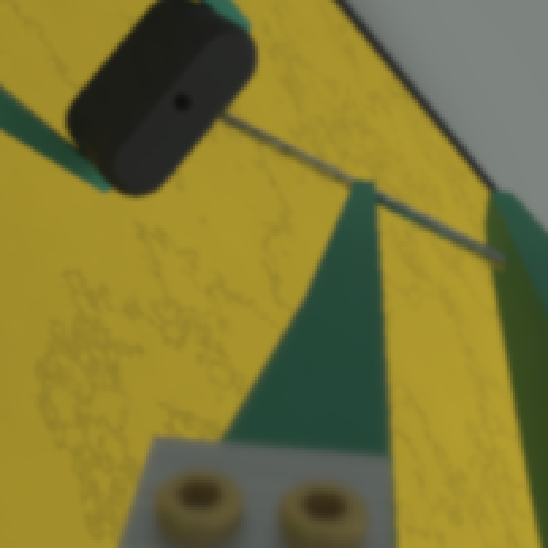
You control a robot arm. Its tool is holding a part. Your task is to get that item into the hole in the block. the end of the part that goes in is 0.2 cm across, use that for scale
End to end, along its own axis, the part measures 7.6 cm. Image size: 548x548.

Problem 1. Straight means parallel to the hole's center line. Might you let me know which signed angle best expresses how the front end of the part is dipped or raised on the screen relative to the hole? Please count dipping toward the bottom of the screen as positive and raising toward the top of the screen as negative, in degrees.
-2°
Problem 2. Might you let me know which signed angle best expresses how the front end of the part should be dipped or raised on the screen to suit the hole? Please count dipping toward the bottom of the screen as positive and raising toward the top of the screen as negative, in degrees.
+2°
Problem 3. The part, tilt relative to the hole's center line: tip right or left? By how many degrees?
left, 12°
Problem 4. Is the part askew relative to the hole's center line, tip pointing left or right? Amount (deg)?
left, 12°
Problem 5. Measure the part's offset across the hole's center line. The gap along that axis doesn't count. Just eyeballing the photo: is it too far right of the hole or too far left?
It's too far right.
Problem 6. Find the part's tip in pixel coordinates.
(216, 113)
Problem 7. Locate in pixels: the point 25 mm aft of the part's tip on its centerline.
(301, 157)
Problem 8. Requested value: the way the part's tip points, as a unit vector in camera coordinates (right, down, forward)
[-0.61, -0.35, 0.71]
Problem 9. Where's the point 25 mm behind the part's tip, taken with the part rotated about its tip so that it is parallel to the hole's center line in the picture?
(274, 158)
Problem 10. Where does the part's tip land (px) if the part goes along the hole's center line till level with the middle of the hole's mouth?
(200, 100)
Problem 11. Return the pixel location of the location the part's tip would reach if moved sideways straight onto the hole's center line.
(197, 115)
